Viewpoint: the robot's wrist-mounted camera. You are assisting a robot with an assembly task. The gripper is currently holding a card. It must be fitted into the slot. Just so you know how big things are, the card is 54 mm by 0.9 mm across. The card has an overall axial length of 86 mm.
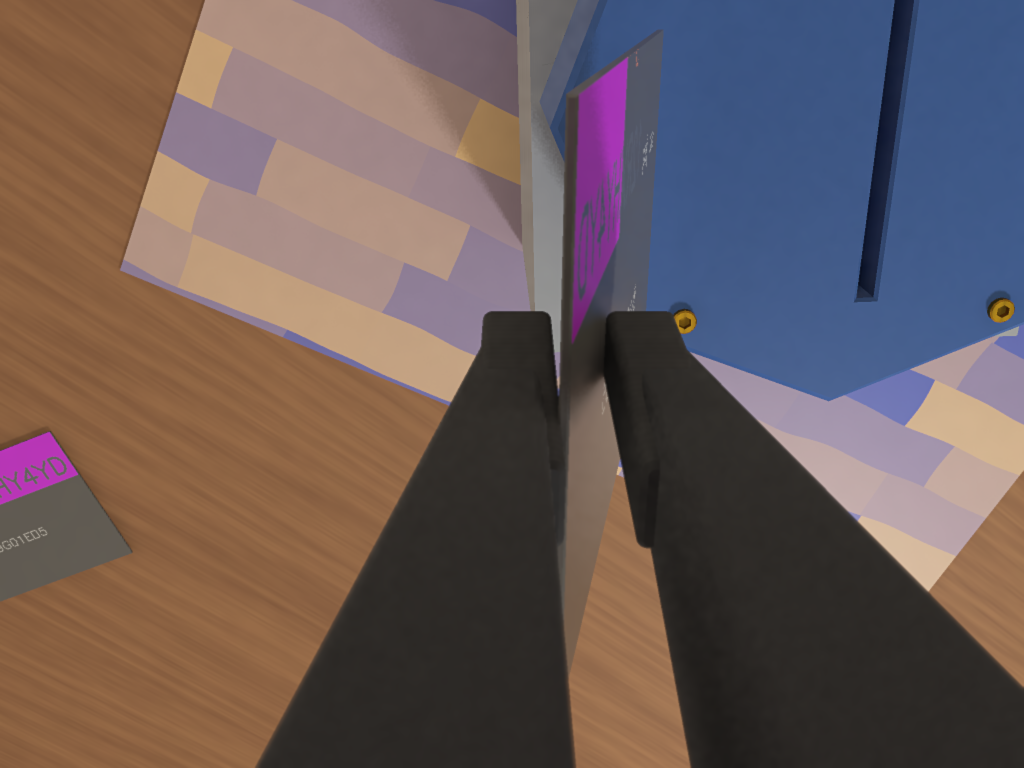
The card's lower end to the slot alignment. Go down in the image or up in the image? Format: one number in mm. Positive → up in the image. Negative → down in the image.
7.6
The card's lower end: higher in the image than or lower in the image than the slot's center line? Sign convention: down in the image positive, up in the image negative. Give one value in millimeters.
7.6
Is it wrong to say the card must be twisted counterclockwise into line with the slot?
No
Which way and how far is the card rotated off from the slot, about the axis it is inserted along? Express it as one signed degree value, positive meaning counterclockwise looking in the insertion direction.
-2°
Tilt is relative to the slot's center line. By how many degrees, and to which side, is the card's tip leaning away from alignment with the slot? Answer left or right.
14 degrees, right
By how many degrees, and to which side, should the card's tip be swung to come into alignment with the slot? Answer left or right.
14 degrees, left
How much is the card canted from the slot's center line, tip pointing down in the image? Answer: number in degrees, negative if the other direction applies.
0
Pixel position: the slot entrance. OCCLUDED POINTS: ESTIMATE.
(886, 144)
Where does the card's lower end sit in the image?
(649, 207)
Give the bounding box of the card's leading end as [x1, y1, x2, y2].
[638, 39, 663, 353]
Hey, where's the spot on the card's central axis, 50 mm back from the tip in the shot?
(614, 304)
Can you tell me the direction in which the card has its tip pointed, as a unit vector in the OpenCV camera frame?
[0.21, -0.39, 0.89]
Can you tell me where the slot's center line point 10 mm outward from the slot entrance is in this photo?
(910, 154)
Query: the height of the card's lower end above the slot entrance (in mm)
13.2 mm
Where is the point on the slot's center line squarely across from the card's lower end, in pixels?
(919, 158)
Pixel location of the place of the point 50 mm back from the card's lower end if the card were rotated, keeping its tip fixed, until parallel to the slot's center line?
(720, 310)
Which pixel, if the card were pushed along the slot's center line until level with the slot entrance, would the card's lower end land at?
(637, 189)
